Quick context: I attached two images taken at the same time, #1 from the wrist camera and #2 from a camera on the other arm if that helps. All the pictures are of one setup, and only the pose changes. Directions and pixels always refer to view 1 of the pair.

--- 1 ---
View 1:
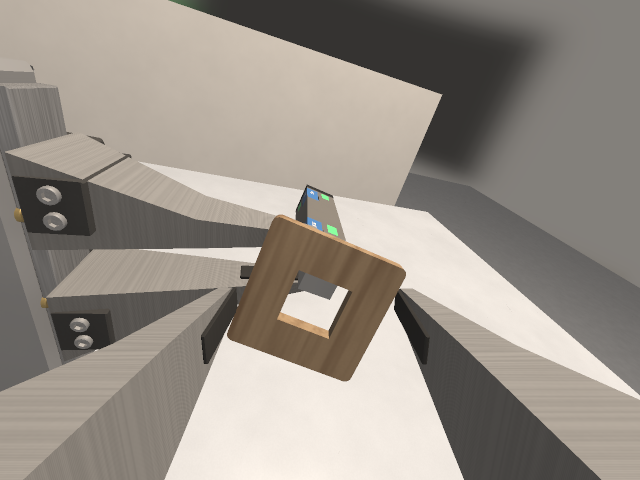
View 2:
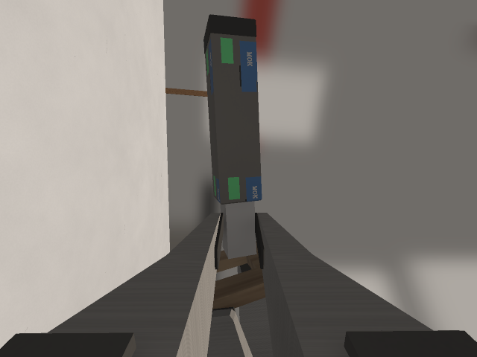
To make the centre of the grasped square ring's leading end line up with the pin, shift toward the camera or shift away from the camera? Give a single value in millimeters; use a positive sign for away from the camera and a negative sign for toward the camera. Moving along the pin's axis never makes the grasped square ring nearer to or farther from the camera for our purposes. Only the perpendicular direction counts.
-3.6
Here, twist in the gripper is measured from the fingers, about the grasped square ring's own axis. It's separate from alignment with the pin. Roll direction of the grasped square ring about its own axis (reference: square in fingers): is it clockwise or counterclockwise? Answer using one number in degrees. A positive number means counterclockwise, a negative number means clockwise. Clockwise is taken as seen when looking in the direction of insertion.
-23.0
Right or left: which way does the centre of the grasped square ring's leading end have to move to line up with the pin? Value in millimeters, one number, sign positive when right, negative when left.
3.1
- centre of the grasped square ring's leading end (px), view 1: (314, 298)
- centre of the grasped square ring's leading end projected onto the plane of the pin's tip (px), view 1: (314, 288)

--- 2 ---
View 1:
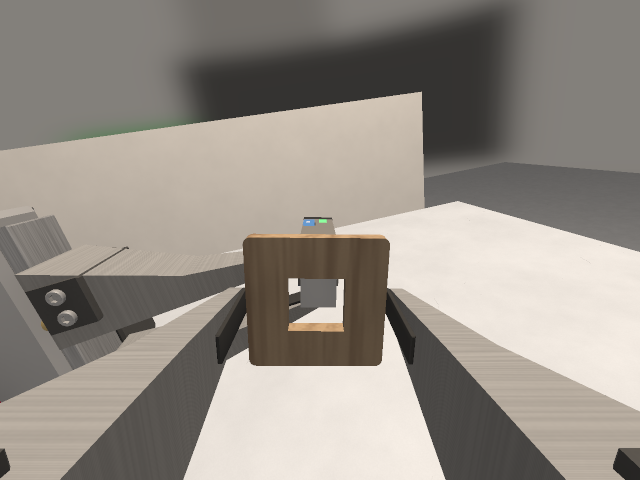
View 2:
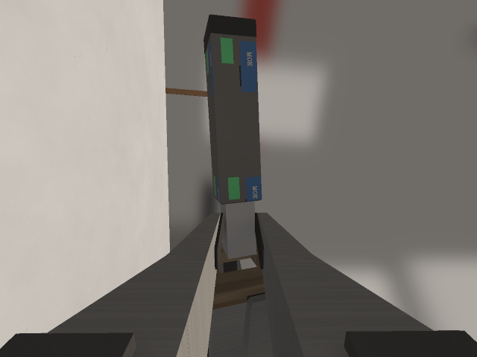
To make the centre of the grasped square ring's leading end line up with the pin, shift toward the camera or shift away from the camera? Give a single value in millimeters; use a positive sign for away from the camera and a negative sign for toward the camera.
-1.3
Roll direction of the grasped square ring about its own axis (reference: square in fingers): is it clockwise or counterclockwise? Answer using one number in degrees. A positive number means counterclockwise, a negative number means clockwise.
0.0
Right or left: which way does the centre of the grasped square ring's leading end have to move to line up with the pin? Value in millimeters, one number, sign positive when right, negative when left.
0.9
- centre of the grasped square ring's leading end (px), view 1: (316, 298)
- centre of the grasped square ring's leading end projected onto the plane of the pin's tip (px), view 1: (316, 293)
